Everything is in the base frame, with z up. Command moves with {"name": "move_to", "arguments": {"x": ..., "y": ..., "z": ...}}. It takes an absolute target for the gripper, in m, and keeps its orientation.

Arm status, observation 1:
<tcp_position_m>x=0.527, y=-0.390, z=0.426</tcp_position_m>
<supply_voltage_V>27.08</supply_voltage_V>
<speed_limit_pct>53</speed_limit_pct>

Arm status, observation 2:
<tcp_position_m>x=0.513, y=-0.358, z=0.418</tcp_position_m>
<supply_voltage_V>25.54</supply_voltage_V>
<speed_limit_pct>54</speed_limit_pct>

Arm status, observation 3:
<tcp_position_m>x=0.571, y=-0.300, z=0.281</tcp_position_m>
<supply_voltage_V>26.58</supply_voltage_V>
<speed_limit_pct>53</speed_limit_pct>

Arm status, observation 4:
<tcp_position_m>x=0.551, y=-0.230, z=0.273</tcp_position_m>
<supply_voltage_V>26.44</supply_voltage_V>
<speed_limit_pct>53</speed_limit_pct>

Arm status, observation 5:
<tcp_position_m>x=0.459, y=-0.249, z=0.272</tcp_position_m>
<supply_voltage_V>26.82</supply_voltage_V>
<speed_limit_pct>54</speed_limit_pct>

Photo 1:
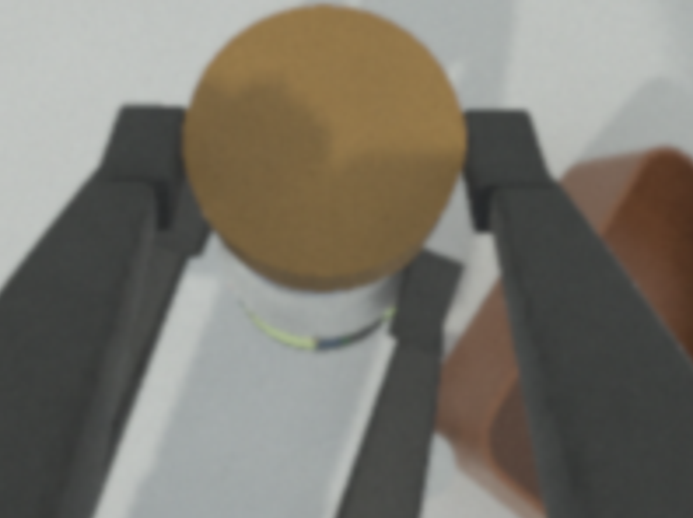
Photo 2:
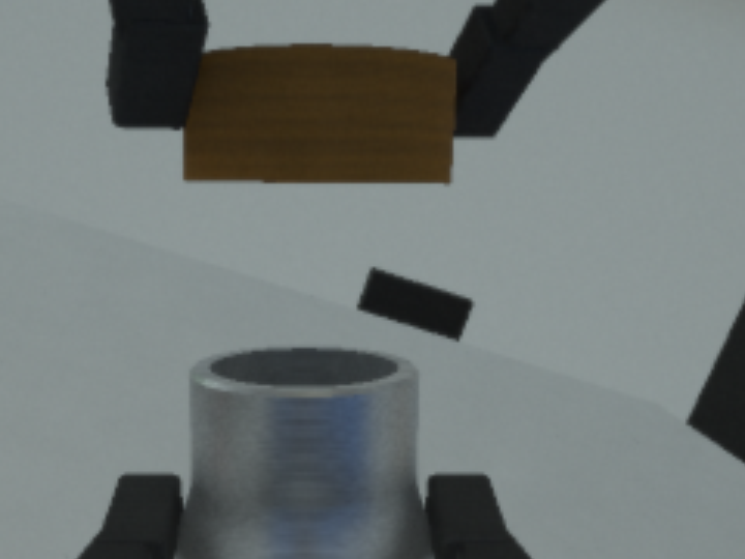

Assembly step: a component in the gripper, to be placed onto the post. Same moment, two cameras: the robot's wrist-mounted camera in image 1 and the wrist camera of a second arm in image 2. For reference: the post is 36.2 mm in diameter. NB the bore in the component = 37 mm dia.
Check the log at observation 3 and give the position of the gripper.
x=0.571, y=-0.300, z=0.281
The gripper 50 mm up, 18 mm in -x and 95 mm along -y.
{"name": "move_to", "arguments": {"x": 0.441, "y": -0.344, "z": 0.322}}
